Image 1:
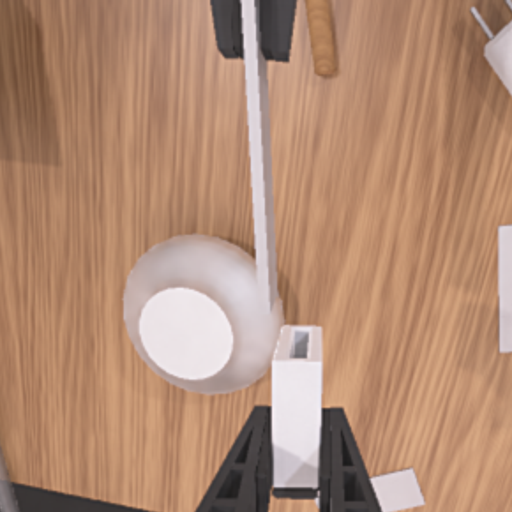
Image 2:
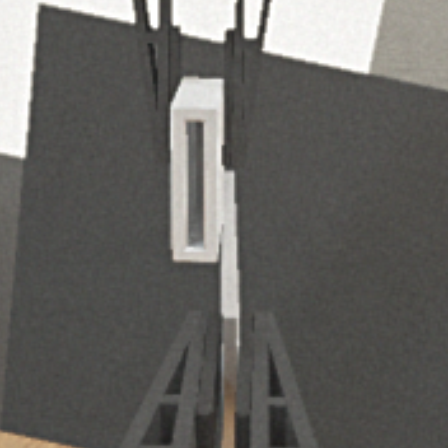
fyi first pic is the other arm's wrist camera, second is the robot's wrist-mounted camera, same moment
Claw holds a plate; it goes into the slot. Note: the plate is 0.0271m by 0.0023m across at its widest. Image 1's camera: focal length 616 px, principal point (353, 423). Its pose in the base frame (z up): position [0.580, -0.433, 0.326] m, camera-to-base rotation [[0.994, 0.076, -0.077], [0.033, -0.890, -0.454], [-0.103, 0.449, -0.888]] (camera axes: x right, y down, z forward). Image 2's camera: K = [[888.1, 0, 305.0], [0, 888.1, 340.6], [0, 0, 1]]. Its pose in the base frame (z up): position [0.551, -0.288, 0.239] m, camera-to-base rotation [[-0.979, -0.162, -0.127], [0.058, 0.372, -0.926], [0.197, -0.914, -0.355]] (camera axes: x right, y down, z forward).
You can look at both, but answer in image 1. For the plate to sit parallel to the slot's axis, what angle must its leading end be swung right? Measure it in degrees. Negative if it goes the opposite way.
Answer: -2.7
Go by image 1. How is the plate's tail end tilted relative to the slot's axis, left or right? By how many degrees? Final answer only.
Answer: 2.7 deg left
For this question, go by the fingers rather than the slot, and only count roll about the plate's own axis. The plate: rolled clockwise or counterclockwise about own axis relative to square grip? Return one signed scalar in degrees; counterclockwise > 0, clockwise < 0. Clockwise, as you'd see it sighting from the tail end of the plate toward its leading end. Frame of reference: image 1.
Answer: 0.0
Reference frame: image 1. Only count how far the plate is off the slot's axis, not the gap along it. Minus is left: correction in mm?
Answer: 7 mm
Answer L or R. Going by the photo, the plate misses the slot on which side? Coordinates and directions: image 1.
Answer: L
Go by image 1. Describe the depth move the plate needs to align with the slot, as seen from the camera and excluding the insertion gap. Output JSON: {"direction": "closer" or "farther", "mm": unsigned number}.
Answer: {"direction": "closer", "mm": 8}
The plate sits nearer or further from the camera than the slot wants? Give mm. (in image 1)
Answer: Further, 8 mm.
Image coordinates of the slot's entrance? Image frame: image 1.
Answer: (300, 341)
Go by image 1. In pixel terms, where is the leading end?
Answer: (269, 303)
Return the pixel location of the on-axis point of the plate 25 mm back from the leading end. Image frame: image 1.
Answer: (263, 187)
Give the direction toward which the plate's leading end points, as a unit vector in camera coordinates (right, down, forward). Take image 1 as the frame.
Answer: [0.00, 0.93, 0.36]
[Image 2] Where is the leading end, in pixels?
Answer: (227, 233)
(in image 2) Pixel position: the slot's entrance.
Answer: (194, 187)
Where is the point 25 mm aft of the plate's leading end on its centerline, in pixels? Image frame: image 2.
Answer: (228, 281)
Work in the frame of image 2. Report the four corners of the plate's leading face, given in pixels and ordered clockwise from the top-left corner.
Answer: (222, 171), (233, 171), (232, 290), (221, 290)
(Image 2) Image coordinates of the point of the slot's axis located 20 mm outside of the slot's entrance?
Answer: (187, 220)
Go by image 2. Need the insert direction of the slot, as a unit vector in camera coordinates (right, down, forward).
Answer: [-0.04, -0.47, 0.88]
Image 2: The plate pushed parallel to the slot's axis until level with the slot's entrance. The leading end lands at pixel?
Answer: (228, 221)
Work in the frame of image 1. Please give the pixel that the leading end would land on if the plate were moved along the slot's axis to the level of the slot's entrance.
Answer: (269, 333)
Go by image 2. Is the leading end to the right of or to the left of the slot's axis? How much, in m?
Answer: 0.008 m right
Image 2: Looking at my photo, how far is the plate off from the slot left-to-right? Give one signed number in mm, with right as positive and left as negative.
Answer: +8 mm
